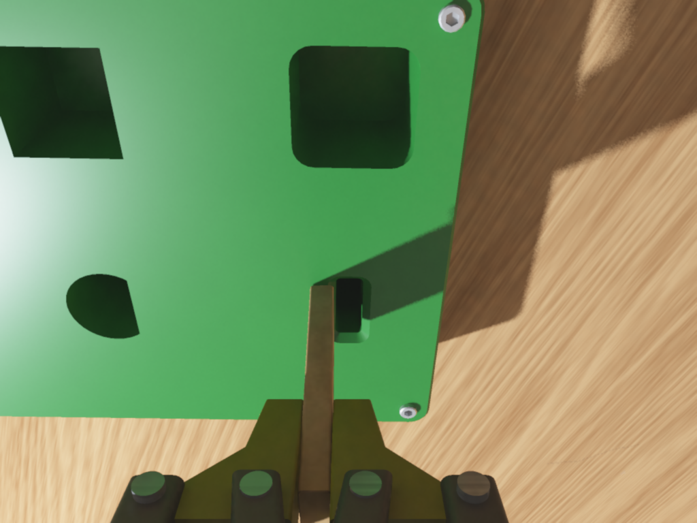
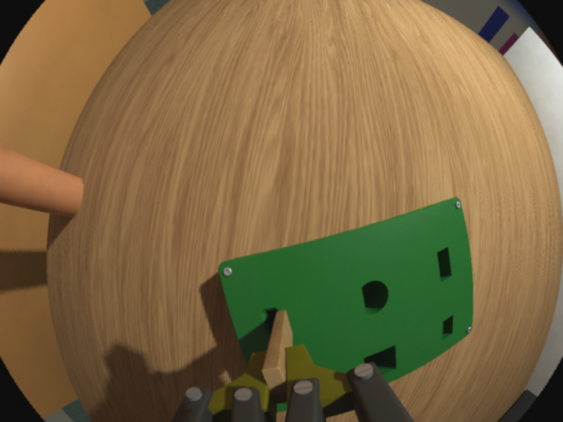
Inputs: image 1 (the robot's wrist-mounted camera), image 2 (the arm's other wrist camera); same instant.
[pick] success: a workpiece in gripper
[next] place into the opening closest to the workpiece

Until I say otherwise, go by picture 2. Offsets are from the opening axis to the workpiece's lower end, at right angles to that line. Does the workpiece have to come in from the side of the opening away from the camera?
No
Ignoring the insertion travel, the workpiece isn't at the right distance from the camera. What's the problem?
It's too close to the camera.
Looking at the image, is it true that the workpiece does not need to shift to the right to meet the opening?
Yes
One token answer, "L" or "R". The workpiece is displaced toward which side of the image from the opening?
R
